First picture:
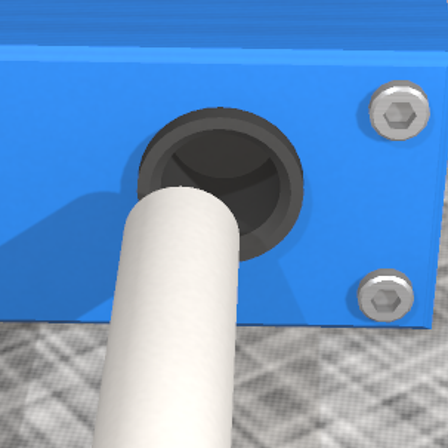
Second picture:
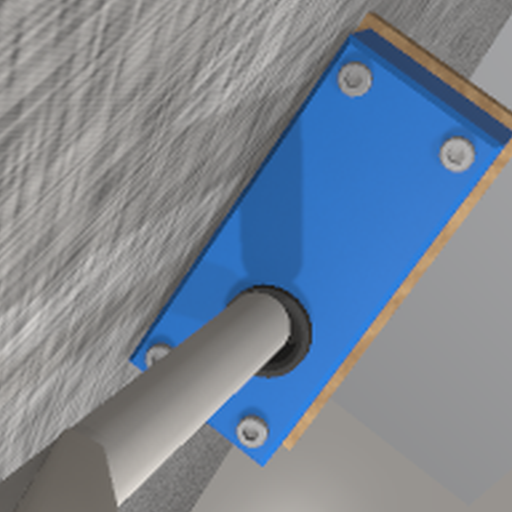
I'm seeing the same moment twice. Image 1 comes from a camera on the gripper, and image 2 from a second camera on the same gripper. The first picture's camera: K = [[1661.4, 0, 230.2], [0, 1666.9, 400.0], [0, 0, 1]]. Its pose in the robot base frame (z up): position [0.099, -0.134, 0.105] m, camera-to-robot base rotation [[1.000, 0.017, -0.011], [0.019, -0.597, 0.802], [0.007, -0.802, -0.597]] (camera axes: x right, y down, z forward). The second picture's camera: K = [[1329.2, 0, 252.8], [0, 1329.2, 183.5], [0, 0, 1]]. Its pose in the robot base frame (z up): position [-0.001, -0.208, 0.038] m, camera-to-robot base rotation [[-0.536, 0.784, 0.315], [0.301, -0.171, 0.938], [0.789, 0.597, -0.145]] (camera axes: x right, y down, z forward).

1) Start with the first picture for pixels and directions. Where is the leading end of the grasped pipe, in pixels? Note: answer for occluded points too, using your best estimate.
(181, 237)
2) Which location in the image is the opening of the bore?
(220, 192)
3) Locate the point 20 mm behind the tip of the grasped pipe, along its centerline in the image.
(170, 355)
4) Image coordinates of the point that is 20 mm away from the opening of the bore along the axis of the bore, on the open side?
(215, 301)
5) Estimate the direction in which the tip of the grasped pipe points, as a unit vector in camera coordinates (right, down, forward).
[0.03, -0.60, 0.80]
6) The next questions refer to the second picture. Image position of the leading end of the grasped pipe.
(258, 324)
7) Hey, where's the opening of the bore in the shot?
(264, 333)
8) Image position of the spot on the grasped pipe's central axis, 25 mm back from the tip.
(211, 365)
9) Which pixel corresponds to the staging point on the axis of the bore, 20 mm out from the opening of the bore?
(228, 366)
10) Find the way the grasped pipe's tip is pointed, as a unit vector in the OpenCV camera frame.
[0.30, -0.16, 0.94]
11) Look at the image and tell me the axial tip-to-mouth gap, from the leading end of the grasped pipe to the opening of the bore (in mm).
6.9
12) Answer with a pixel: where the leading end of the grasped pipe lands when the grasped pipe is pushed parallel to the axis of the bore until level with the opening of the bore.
(269, 314)
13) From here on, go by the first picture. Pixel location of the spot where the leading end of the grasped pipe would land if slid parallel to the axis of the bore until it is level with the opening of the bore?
(184, 202)
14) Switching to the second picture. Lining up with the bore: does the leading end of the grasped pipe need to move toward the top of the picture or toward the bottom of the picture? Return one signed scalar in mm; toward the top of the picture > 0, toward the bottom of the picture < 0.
-3.7
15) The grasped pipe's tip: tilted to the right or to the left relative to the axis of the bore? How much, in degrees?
0.1° right
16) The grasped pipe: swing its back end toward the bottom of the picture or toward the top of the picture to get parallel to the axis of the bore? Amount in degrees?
0.6° down
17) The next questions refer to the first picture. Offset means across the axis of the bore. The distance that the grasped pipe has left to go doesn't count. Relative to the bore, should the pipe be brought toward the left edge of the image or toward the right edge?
It should be brought toward the right edge.
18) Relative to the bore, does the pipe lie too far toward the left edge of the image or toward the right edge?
It lies too far toward the left edge.
